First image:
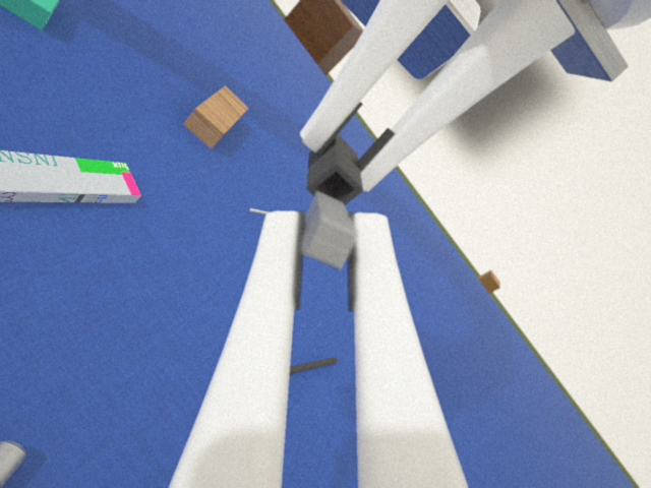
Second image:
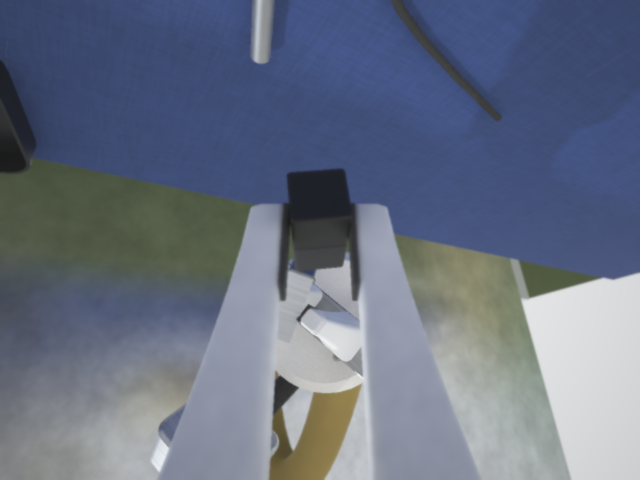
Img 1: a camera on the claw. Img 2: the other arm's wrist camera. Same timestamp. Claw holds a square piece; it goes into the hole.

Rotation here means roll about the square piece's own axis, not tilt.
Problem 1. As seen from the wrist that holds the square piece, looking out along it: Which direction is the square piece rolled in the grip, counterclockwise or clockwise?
clockwise
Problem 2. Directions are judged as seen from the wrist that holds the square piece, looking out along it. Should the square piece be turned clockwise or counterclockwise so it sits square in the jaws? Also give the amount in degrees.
24° counterclockwise
